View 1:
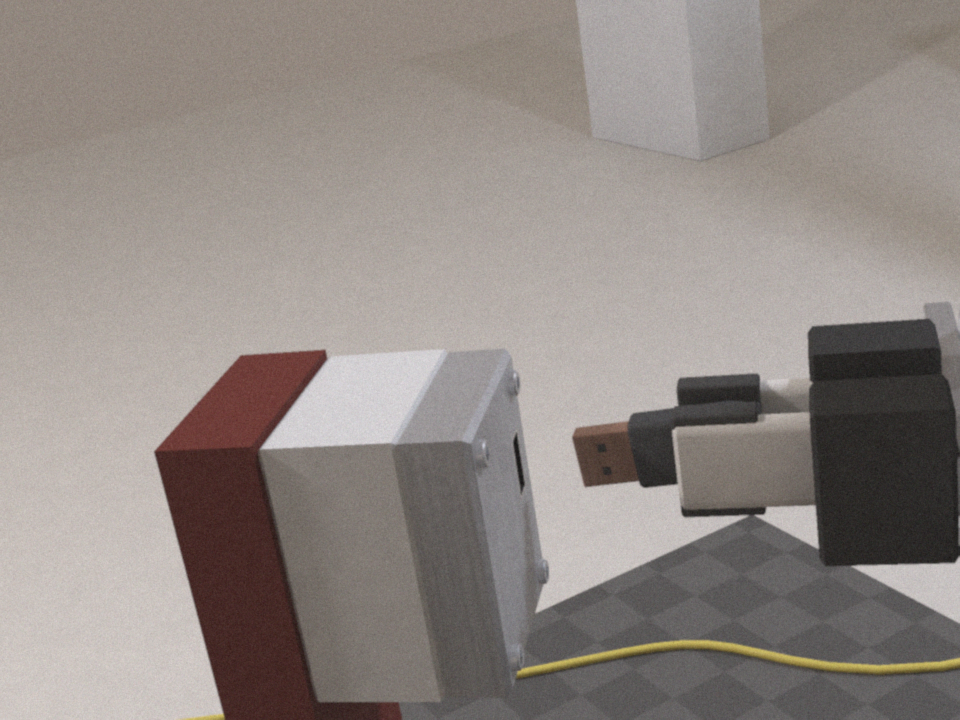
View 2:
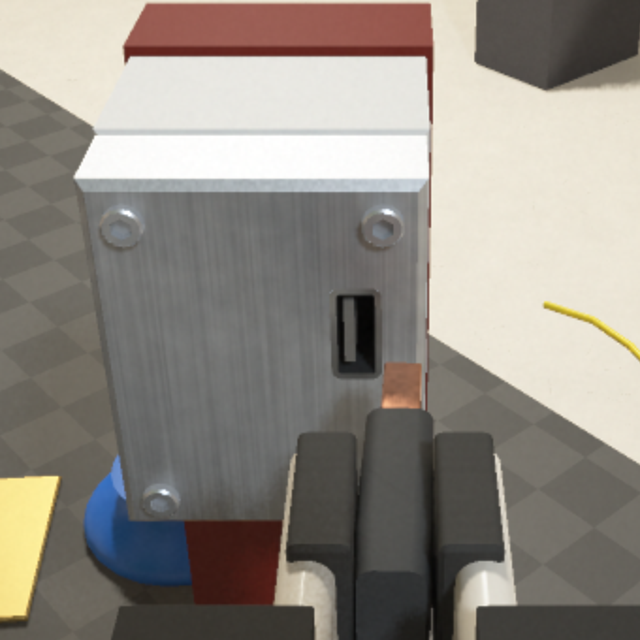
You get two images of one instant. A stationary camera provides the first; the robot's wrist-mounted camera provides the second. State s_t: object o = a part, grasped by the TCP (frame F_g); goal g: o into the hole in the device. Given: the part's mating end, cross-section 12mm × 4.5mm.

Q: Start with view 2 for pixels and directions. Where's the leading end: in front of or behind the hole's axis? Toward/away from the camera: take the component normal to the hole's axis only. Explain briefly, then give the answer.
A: View 2: leading end at [402, 404], hole at [356, 334]
View 1: leading end at [579, 457], hole at [518, 463]
Let g be the gap along the axis, d the offset away from view 2's camera, and s the offset to the right in view 2
s ≈ 6.0 mm
In view 2 it looks 8.2 mm out along the axis: 0.57 g + 0.82 d - 0.03 s = 8.2
In view 1 it looks 12.7 mm out along the axis: 0.98 g + 0.09 d + 0.2 s = 12.7
Solving: g = 11.5 mm, d = 2.2 mm
So: Behind
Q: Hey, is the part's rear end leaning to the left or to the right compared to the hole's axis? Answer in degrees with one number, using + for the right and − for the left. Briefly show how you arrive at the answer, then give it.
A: Leading end at [402, 404]
30 mm back along its center line: [394, 567]
If it were straight, that would be at [404, 589]
The difference has a component of 11.2 px to the left
At about 10.04 px/mm, that's 11.2 / 10.04 = 1.1 mm
Its rear end leans asin(1.1 / 30) = 2° that way, so its leading end points to the right
So: -2
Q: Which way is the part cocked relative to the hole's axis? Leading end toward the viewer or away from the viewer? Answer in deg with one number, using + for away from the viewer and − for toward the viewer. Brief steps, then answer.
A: If it were straight, the part would be seen about 38° from end-on
It's seen about 32° from end-on
Its rear end leans 38 - 32 = 6° toward the viewer, so its leading end points away from the viewer
So: 6
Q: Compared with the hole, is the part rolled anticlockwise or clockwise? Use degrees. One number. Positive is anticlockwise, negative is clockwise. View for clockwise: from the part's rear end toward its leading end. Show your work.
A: Across its leading end, its midline runs from [384, 403] to [421, 404]
Matched to the hole, that would run from [384, 403] to [421, 404]
So it's rolled about 0°
So: 0
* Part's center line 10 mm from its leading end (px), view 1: [626, 452]
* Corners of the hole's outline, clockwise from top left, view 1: [516, 430], [524, 484], [520, 495], [512, 441]
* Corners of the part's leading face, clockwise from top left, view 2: [384, 361], [421, 362], [420, 445], [384, 444]
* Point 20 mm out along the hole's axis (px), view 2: [351, 433]
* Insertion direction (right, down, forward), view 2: [0.00, -0.53, 0.85]
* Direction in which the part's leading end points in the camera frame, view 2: [0.03, -0.44, 0.89]
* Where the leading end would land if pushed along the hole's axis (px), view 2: [402, 349]
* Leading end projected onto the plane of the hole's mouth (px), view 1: [525, 460]
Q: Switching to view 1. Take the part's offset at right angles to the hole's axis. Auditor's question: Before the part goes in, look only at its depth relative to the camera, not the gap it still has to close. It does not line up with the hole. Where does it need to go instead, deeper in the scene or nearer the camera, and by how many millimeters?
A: Nearer the camera, 6.4 mm
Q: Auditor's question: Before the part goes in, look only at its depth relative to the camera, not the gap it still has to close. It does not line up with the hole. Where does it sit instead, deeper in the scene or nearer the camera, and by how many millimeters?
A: Deeper in the scene, 6.4 mm
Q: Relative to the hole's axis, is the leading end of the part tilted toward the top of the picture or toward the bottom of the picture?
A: Down
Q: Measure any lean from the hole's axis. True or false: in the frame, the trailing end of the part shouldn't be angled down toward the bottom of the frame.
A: False
